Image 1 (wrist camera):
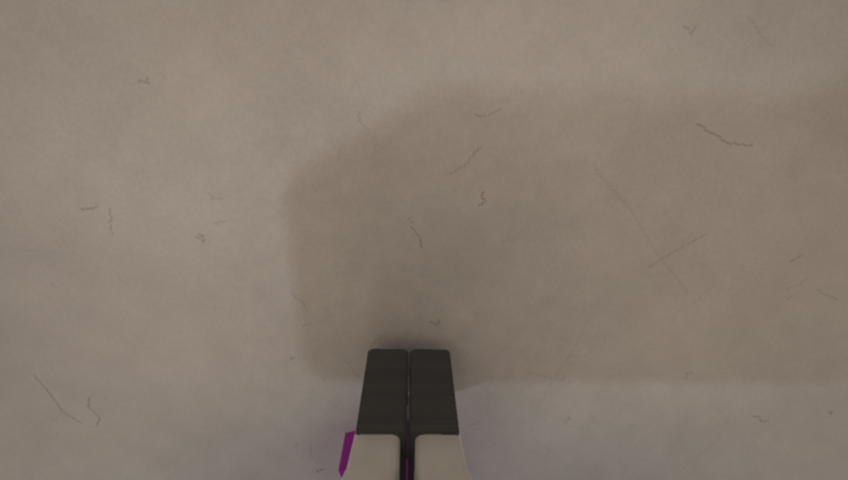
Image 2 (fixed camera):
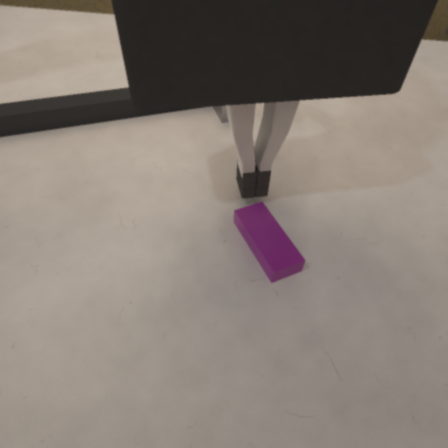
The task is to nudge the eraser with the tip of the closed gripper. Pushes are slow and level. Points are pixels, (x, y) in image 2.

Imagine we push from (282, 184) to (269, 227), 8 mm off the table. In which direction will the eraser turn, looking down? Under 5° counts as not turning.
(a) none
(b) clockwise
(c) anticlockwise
c
